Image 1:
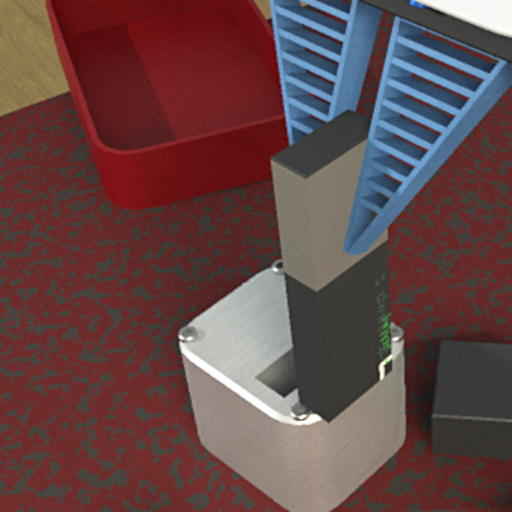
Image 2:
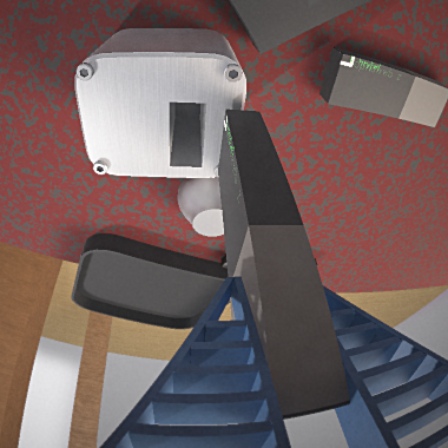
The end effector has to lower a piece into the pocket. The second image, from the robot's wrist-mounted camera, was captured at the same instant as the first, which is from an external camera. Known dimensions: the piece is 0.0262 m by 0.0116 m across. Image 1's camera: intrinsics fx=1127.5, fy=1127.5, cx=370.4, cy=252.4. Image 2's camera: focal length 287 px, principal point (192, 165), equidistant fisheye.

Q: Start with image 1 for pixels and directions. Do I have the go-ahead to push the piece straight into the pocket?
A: Not yet. Shift the piece 12.0 mm left and 13.6 mm away from the camera. Then guide it straight in.
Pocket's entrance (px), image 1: (302, 361)
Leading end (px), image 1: (346, 386)
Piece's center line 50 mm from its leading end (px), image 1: (336, 253)
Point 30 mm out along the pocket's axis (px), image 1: (293, 285)
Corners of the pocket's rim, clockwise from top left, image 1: (254, 377), (318, 326), (349, 345), (284, 398)
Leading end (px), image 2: (237, 142)
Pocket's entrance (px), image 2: (186, 137)
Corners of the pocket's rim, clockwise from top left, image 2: (169, 102), (206, 103), (202, 167), (169, 166)
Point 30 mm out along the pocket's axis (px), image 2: (185, 195)
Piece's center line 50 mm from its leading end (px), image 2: (262, 264)
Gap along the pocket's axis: 2.1 mm
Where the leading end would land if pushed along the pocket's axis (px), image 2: (236, 139)
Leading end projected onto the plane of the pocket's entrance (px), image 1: (346, 391)
